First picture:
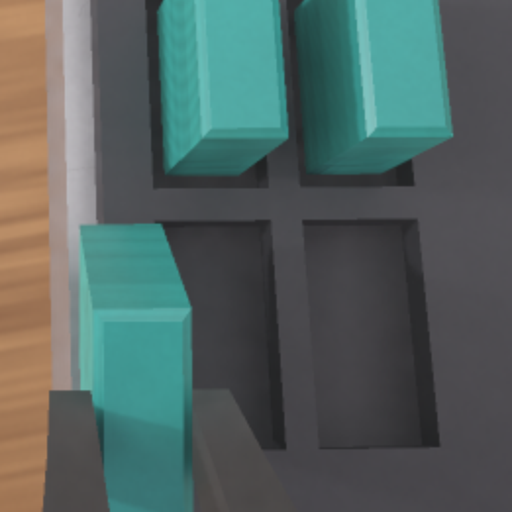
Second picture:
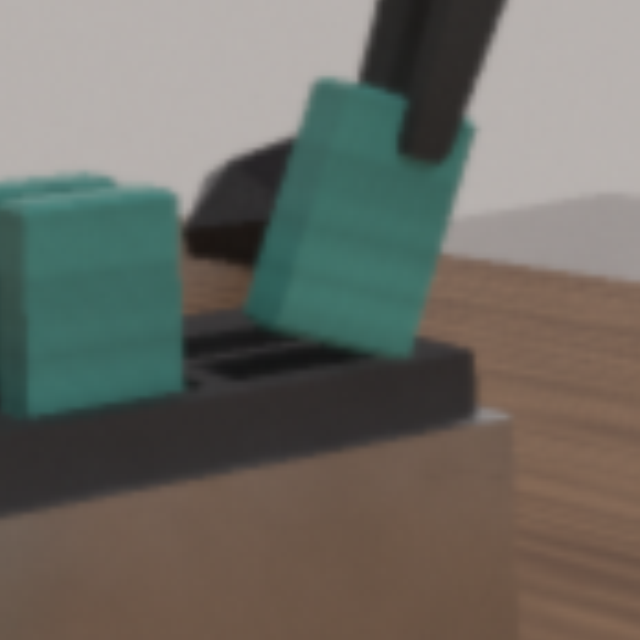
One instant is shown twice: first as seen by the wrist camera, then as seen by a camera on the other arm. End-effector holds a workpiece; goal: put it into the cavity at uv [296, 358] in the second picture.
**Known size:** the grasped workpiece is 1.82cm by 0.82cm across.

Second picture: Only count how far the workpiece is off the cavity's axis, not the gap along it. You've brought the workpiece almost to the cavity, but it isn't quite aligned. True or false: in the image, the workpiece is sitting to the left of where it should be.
False

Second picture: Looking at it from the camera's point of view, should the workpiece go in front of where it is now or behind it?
behind

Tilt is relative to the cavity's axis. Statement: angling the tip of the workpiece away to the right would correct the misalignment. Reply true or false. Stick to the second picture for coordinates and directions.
true

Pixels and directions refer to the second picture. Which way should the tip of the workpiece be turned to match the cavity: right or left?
Right

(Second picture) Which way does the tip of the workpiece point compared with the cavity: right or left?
Left

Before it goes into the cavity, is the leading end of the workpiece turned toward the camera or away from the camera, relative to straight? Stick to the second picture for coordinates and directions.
toward
